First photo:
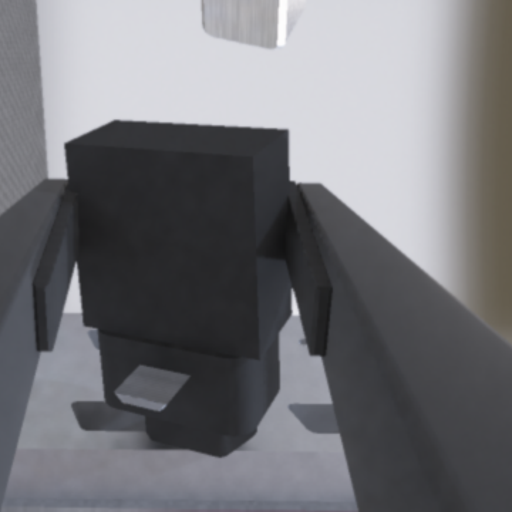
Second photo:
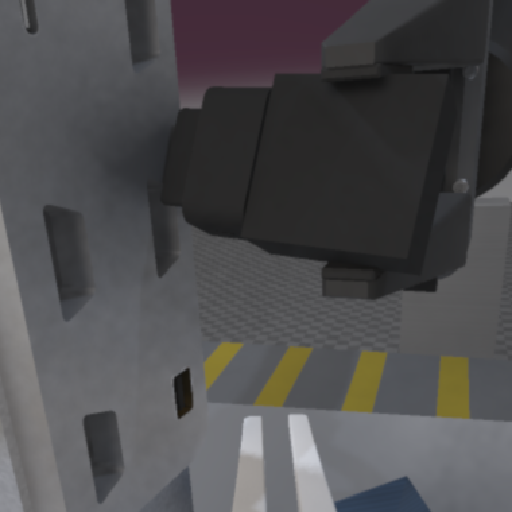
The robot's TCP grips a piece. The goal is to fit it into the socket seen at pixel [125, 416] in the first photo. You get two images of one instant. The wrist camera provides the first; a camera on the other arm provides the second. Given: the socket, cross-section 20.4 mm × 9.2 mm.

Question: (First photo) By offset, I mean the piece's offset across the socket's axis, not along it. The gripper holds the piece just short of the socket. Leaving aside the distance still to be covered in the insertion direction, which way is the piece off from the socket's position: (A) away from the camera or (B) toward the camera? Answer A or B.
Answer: B
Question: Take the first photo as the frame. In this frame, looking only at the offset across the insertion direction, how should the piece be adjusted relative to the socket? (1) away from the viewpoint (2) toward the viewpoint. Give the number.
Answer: 1
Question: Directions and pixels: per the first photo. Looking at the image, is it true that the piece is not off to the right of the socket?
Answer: No
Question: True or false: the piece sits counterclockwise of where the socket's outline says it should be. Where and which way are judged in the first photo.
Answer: False.
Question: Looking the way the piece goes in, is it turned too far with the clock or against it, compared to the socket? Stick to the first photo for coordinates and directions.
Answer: With it
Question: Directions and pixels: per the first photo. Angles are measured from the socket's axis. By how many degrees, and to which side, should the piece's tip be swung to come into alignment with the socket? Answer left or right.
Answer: 4 degrees, left
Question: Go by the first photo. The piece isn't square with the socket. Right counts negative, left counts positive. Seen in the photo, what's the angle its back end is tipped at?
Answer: 4°
